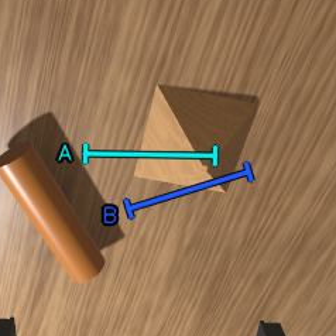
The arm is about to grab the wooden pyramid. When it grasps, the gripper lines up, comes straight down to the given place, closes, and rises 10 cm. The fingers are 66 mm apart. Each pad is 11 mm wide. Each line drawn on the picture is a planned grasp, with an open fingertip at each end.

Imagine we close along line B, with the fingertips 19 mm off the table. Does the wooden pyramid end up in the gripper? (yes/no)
no
